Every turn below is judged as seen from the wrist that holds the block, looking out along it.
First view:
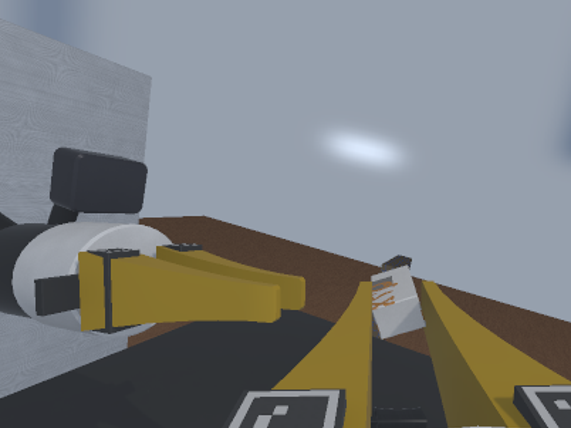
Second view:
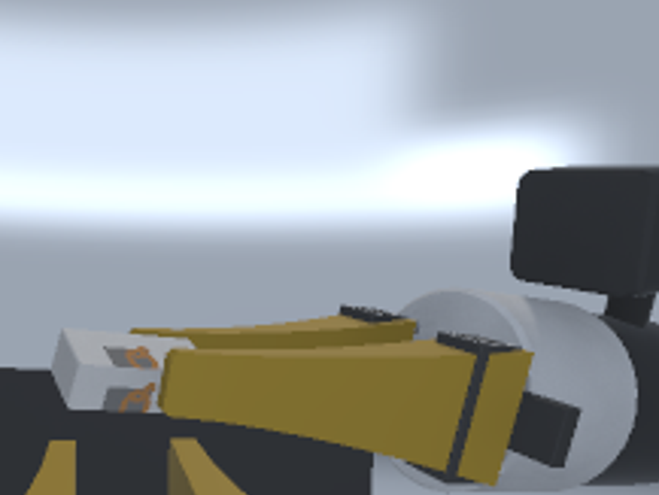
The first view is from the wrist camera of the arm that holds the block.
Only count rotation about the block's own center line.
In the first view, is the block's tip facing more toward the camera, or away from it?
Away
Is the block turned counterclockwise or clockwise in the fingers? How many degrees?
17 degrees counterclockwise
